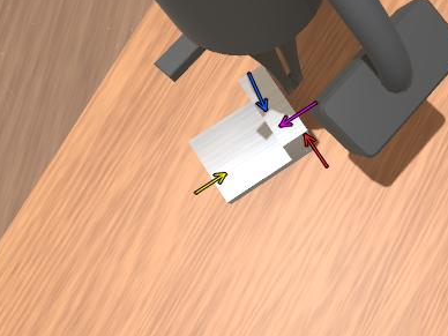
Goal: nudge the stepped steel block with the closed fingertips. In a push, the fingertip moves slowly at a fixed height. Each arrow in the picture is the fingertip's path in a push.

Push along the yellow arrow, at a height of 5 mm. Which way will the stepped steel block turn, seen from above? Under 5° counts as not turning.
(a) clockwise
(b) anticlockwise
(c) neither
c
